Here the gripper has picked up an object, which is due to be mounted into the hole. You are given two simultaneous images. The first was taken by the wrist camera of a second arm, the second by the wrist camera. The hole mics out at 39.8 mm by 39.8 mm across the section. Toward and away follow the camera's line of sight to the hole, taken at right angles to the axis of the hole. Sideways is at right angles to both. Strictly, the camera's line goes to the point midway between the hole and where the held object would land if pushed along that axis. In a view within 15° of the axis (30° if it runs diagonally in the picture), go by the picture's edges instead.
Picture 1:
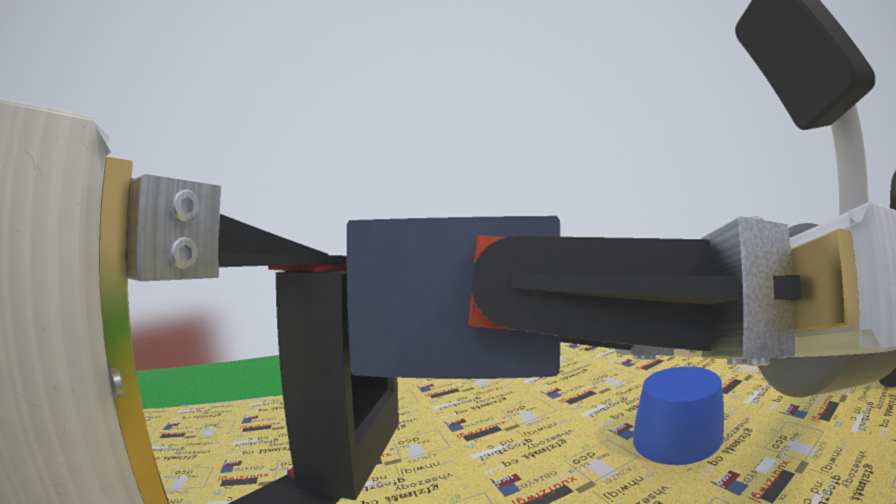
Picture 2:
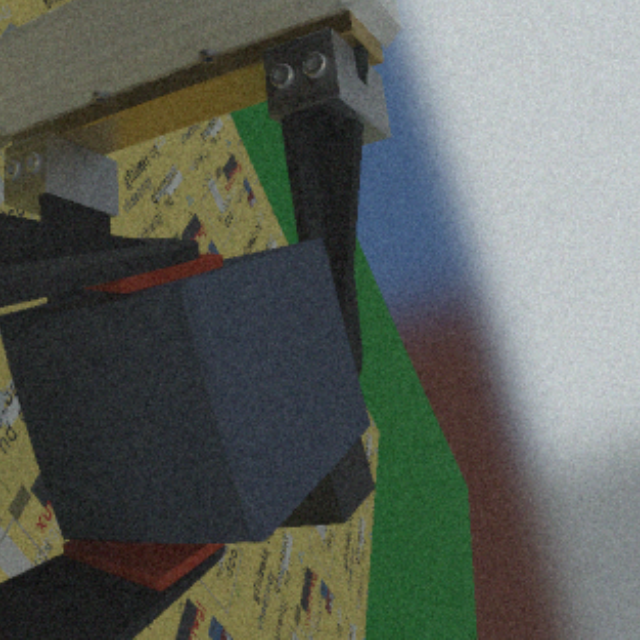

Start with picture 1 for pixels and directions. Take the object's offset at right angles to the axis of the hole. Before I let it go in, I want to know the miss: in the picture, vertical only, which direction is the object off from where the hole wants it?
Up
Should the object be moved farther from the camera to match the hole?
Yes
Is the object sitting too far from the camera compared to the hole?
No
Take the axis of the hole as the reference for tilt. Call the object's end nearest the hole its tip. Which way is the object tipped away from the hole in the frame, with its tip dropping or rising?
dropping
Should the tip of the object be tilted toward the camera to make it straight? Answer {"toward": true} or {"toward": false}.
{"toward": false}
